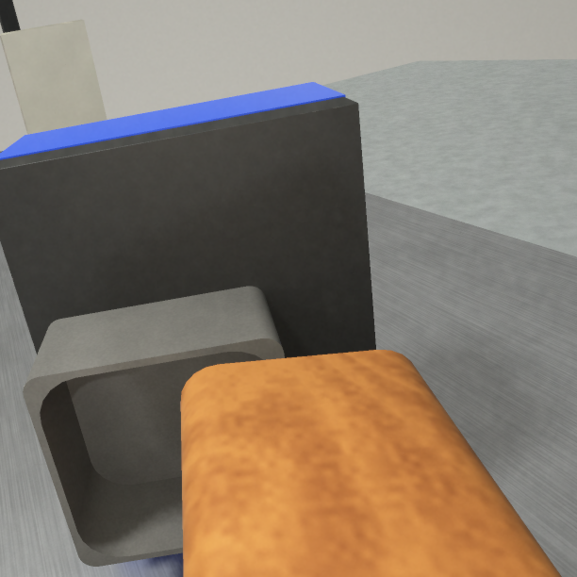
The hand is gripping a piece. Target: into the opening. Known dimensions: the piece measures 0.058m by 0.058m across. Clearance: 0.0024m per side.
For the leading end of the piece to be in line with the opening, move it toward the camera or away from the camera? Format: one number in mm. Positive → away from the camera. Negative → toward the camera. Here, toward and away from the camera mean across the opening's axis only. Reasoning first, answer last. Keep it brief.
Leading end at (300, 451), opening at (173, 461)
Gap along the axis ≈ 6.0 mm
Pushed straight in, it lands at (295, 434)
Its miss has a component of 10.1 px toward the camera
Scale that way ≈ 2.96 px/mm
Offset = 10.1 / 2.96 = 3.4 mm
=> 3.4
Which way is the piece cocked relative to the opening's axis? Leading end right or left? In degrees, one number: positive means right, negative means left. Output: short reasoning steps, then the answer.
Leading end at (300, 451)
30 mm back along its center line: (331, 560)
If it were straight, that would be at (332, 560)
The difference has a component of 0.4 px left
At about 4.9 px/mm, that's 0.4 / 4.9 = 0.1 mm
Its back end leans asin(0.1 / 30) = 0° that way
=> 0
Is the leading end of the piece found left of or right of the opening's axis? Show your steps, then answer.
Leading end at (300, 451), opening at (173, 461)
Gap along the axis ≈ 6.0 mm
Pushed straight in, it lands at (295, 434)
Its miss has a component of 123.8 px right
Scale that way ≈ 3.72 px/mm
Offset = 123.8 / 3.72 = 33.3 mm
=> Right
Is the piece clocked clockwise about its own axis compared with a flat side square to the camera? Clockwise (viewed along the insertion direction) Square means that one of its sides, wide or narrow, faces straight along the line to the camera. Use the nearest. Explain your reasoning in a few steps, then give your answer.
Across its leading end, its midline runs from (187, 462) to (412, 441)
Square to the camera, that would run from (191, 479) to (411, 422)
So it's rolled about 12° clockwise
=> Yes
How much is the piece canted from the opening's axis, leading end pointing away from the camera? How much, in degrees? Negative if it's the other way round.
0
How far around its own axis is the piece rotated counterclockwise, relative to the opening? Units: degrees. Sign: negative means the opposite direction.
-5
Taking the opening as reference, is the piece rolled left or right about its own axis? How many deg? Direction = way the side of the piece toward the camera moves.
Right, 5°
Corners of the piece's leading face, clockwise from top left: (176, 366), (418, 344), (407, 525), (196, 544)
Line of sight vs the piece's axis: 45°
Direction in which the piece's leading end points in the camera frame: [-0.03, -0.34, 0.94]
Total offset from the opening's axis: 33.4 mm
